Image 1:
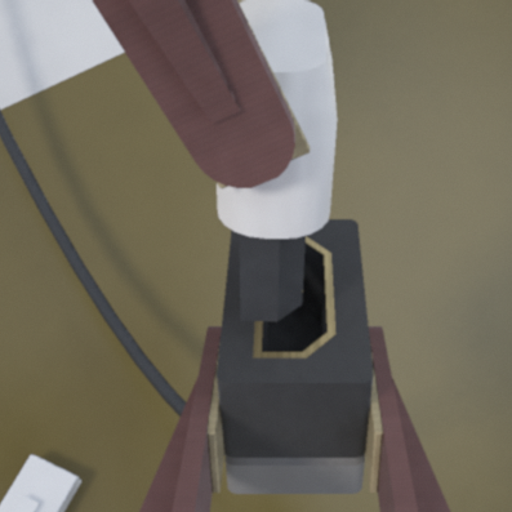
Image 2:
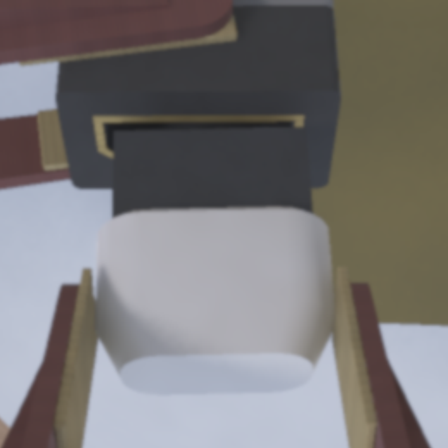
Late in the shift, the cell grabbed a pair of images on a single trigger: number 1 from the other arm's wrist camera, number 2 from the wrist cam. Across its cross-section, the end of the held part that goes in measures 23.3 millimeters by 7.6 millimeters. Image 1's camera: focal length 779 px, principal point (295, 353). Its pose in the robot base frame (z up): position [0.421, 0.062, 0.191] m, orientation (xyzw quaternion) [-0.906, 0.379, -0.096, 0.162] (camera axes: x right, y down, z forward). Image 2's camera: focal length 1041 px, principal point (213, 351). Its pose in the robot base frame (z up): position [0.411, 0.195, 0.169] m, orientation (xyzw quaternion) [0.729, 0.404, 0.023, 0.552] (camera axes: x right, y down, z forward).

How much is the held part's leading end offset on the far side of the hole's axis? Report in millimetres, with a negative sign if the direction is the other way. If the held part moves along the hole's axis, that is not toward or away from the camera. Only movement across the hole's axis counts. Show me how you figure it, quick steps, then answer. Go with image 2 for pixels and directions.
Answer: Image 2: leading end at (210, 147), hole at (199, 143)
Image 1: leading end at (273, 266), hole at (295, 291)
Let g be the gap along the axis, d the offset away from image 2's camera, and s the offset to the right in image 2
s ≈ 1.4 mm
In image 2 it looks 0.5 mm out along the axis: 0.77 g + 0.64 d = 0.5
In image 1 it looks -2.9 mm across the axis (right is positive): 1.0 d + 0.01 s = -2.9
Solving: g = 3.1 mm, d = -2.9 mm
=> -2.9

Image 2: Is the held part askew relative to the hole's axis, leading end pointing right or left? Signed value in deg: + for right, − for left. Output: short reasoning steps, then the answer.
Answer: Leading end at (210, 147)
30 mm back along its center line: (216, 364)
If it were straight, that would be at (210, 360)
The difference has a component of 5.7 px right
At about 9.01 px/mm, that's 5.7 / 9.01 = 0.6 mm
Its back end leans asin(0.6 / 30) = 1° that way, so its leading end points left
=> -1

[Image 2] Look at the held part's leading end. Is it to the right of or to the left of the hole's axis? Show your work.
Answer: Leading end at (210, 147), hole at (199, 143)
Gap along the axis ≈ 3.1 mm
Pushed straight in, it lands at (210, 127)
Its miss has a component of 10.9 px right
Scale that way ≈ 7.88 px/mm
Offset = 10.9 / 7.88 = 1.4 mm
=> Right

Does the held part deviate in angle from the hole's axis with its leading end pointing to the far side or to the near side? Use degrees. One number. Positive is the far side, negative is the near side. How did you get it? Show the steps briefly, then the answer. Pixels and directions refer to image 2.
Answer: If it were straight, the held part would be seen about 50° from end-on
It's seen about 52° from end-on
Its back end leans 52 - 50 = 2° to the far side, so its leading end points to the near side
=> -2
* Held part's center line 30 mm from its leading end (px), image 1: (277, 43)
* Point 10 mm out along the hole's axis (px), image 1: (295, 230)
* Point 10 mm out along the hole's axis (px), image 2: (199, 206)
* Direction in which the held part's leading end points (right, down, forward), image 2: [-0.02, -0.89, 0.45]
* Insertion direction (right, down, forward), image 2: [0.00, -0.88, 0.48]
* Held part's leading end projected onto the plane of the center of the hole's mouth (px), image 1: (273, 284)

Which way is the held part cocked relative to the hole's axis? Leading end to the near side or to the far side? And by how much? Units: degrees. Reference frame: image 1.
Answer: Near side, 1°

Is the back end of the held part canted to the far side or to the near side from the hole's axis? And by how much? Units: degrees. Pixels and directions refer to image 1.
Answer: Far side, 1°
